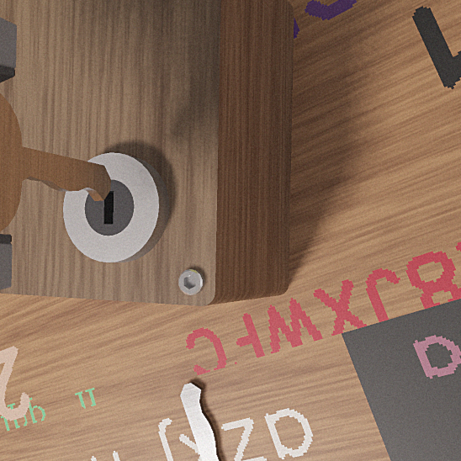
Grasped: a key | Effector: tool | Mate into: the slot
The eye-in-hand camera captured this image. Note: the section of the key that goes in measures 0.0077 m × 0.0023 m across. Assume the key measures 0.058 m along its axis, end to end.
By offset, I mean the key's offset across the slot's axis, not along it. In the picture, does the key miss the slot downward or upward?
It misses upward in the picture.
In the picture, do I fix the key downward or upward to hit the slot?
Fix it downward in the picture.
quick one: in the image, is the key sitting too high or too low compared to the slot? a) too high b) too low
a
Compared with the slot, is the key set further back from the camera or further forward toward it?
Further forward
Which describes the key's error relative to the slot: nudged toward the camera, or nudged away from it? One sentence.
It's nudged toward the camera.
